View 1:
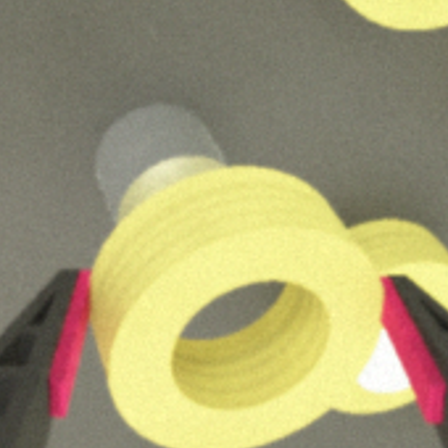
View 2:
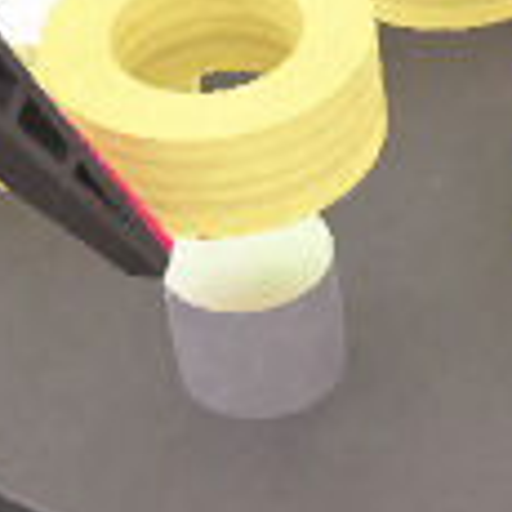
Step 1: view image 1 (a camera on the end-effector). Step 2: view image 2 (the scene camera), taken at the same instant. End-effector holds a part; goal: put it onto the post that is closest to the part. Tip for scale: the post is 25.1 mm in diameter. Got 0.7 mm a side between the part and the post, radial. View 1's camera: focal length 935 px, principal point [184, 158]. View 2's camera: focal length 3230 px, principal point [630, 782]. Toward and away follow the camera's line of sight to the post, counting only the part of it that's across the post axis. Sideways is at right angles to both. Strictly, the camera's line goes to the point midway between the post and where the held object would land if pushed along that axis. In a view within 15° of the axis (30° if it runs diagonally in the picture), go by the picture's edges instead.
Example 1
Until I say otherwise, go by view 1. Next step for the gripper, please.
It's lined up and straight, so slide it straight on.
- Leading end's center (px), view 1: [218, 280]
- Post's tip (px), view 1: [181, 212]
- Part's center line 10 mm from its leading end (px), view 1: [237, 318]
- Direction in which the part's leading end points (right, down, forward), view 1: [-0.28, -0.50, 0.82]
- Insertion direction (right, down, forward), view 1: [-0.28, -0.50, 0.82]
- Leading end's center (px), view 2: [223, 131]
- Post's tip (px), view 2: [246, 253]
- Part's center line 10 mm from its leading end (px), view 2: [213, 73]
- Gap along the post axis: 2.21 cm
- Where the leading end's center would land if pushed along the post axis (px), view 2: [243, 251]
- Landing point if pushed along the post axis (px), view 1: [183, 210]
